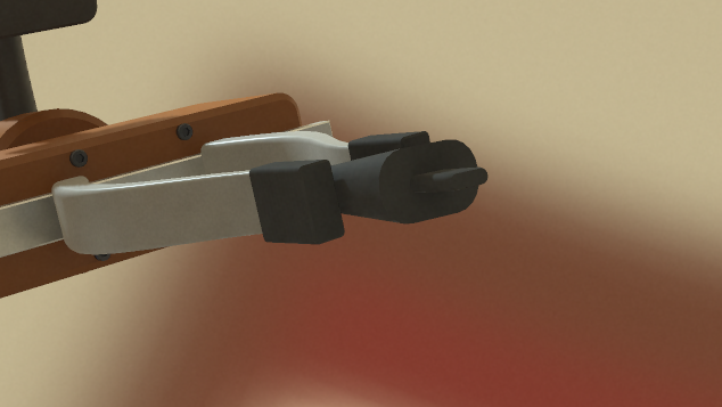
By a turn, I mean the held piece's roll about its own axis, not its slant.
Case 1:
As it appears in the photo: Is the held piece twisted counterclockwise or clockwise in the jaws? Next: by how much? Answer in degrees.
4° clockwise
